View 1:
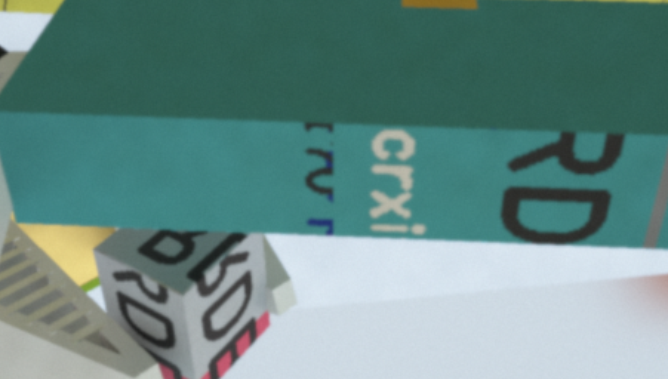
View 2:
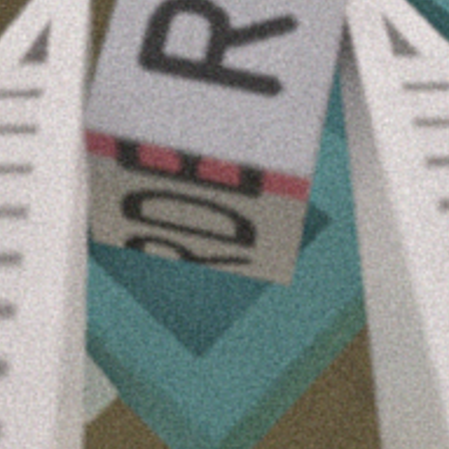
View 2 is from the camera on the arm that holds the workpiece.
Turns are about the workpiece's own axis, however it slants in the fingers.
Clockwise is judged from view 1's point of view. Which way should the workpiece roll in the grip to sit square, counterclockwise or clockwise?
clockwise
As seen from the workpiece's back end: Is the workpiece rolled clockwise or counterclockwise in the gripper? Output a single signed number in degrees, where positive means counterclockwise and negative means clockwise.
-14.8
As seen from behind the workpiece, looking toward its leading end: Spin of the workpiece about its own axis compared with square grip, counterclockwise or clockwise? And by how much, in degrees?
14.8° clockwise
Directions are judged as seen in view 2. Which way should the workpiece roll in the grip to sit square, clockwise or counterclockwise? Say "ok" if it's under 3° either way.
counterclockwise
